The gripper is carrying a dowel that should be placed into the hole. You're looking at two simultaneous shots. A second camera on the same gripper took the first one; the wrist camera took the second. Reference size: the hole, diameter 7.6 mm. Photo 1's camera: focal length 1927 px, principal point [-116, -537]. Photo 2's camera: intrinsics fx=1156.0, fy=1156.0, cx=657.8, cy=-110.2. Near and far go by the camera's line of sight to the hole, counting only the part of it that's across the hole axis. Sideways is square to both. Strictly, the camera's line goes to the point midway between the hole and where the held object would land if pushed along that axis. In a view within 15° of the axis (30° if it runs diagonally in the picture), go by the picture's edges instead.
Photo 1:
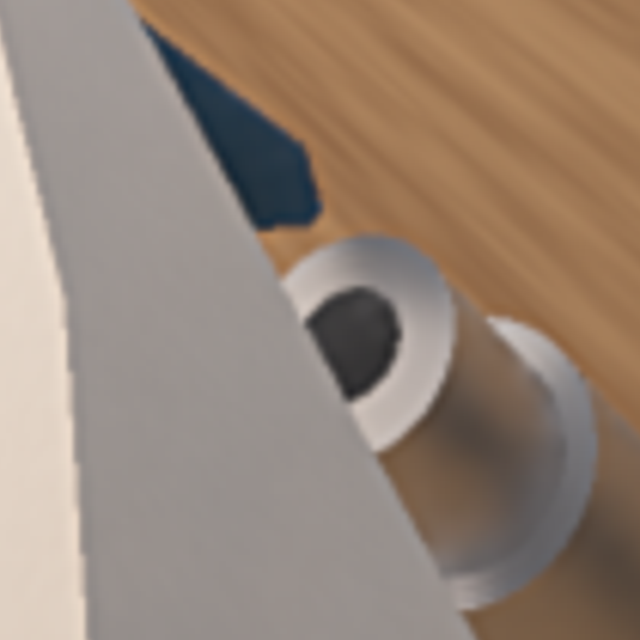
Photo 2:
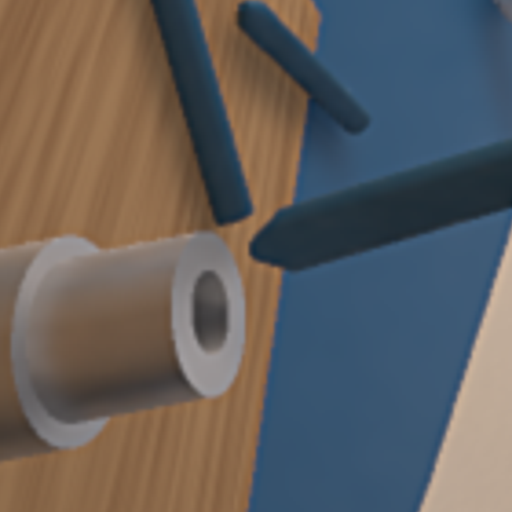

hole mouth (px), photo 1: [346, 345]
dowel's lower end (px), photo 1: [309, 211]
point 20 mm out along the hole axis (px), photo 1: [158, 158]
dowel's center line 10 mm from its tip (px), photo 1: [208, 135]
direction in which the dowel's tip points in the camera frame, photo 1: [0.71, 0.61, 0.34]
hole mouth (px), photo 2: [210, 312]
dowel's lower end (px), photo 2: [253, 250]
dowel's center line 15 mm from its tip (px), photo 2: [392, 208]
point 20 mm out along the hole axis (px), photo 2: [420, 271]
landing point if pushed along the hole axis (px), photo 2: [242, 252]
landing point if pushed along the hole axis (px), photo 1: [318, 221]
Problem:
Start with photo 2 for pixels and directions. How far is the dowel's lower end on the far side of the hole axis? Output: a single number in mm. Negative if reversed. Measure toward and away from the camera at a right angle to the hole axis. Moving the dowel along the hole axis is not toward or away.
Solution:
+7.9
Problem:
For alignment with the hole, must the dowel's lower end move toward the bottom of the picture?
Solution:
yes
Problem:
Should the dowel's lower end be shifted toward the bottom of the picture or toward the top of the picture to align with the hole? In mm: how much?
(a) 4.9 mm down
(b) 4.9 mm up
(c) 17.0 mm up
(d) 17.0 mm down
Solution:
a
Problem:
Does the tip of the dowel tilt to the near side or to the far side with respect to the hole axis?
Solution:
far side
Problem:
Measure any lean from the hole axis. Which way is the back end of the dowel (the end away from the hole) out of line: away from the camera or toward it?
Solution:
Toward it
